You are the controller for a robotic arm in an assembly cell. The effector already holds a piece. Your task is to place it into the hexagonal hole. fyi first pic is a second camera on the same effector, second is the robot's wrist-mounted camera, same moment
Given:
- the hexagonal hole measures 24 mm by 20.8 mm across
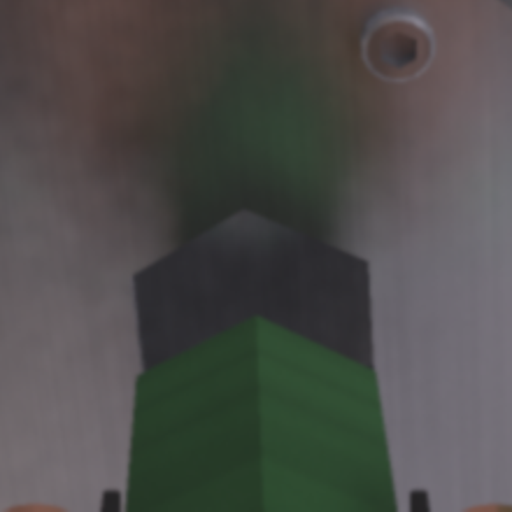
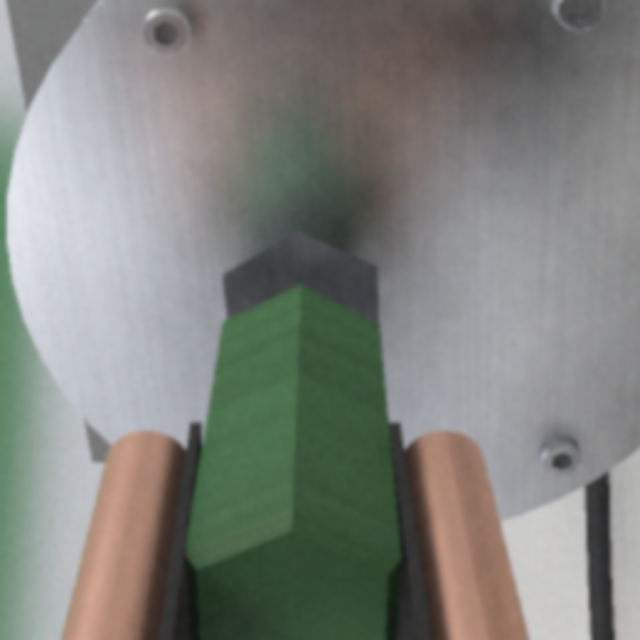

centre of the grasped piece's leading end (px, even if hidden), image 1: (256, 420)
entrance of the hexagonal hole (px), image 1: (253, 327)
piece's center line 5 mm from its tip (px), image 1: (257, 462)
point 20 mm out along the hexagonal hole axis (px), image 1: (254, 486)
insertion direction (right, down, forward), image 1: [-0.01, -0.36, 0.93]
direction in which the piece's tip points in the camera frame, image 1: [-0.03, -0.36, 0.93]
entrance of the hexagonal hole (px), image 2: (302, 308)
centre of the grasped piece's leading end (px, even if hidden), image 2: (301, 354)
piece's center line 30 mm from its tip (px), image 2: (294, 556)
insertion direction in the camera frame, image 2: [0.01, -0.36, 0.93]
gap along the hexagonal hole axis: 11.1 mm
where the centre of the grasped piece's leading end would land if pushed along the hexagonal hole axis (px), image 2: (301, 301)
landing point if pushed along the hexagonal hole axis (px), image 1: (255, 337)

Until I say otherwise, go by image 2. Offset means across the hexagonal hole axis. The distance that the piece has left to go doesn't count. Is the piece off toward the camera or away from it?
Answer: toward

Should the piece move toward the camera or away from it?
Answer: away

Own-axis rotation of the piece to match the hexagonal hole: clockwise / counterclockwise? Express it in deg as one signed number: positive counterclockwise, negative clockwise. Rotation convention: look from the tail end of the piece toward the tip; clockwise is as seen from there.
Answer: +3.9

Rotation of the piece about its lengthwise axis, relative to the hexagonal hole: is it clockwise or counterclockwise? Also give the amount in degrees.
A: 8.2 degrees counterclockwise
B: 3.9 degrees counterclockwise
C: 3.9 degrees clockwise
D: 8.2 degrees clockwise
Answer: C

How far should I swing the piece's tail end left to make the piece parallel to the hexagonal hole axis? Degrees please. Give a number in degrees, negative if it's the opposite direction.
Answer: -1.0
